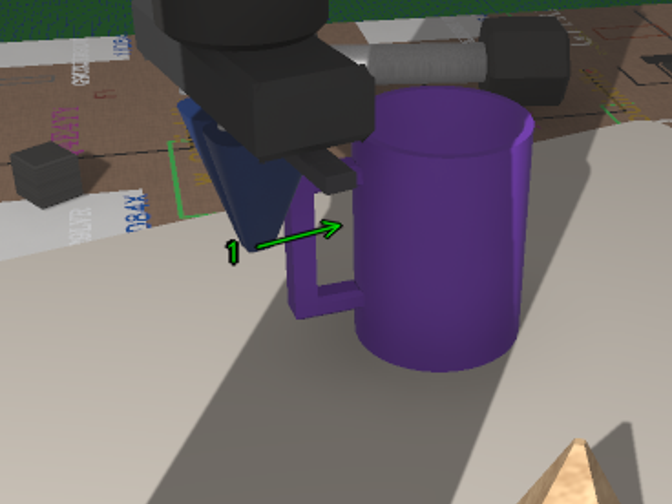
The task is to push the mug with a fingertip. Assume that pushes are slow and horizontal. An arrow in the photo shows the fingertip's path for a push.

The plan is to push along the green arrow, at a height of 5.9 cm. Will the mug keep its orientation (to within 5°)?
Yes
